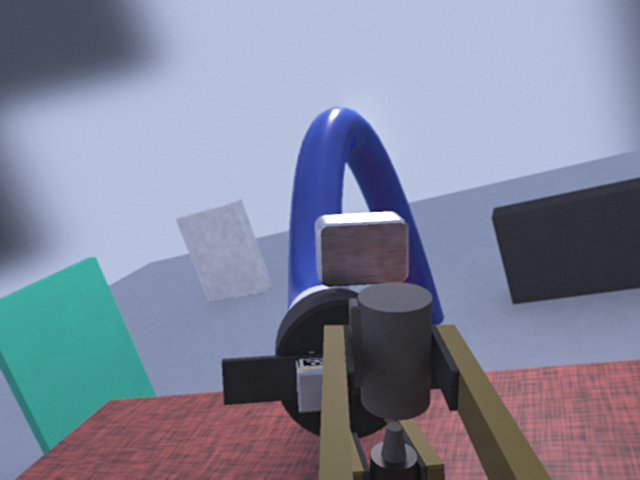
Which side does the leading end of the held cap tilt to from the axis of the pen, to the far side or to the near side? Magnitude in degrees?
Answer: far side, 5 degrees

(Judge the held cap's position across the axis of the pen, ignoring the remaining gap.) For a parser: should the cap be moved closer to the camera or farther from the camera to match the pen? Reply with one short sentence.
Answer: It should be moved farther from the camera.

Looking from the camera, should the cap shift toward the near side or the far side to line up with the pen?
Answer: Far side

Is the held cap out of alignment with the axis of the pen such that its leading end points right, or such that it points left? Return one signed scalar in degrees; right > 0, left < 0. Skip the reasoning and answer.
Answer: 1

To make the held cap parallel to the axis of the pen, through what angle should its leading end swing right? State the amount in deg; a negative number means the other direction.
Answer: -1

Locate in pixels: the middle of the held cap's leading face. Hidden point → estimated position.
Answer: (395, 399)

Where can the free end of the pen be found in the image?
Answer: (394, 426)

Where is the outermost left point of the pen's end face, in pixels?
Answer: (386, 426)

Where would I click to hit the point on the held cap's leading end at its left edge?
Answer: (361, 397)

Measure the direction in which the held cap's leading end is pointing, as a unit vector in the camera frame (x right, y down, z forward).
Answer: [0.05, 0.95, 0.30]

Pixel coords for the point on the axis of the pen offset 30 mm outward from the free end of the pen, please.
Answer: (396, 328)

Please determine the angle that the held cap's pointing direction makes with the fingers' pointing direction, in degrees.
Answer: 85 degrees

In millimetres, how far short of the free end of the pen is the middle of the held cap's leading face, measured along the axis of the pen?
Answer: 9.7 mm

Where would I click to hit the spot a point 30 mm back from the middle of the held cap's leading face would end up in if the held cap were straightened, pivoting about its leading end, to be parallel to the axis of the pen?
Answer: (397, 297)

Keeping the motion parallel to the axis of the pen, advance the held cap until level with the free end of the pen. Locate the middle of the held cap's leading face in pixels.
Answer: (394, 430)
